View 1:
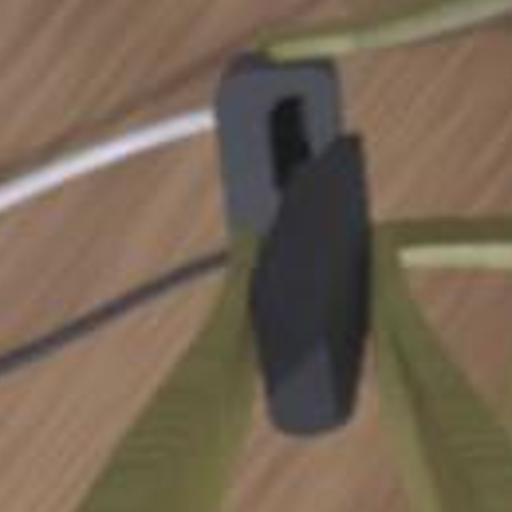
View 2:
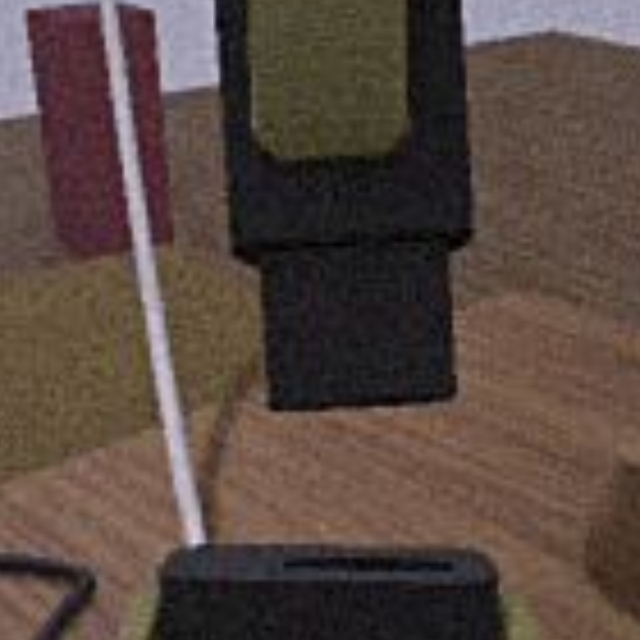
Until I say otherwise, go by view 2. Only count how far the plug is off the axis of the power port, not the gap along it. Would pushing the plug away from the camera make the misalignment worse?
No
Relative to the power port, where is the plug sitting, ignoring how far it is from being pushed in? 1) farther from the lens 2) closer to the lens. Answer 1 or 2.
2
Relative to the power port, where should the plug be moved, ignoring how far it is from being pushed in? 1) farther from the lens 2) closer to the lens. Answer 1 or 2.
1
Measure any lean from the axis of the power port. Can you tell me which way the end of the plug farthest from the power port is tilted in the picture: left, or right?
Left
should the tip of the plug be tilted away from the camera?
yes
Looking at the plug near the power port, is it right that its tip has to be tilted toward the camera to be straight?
No
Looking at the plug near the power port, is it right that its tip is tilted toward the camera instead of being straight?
Yes
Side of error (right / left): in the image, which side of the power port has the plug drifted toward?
Left
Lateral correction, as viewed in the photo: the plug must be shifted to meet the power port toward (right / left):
Right
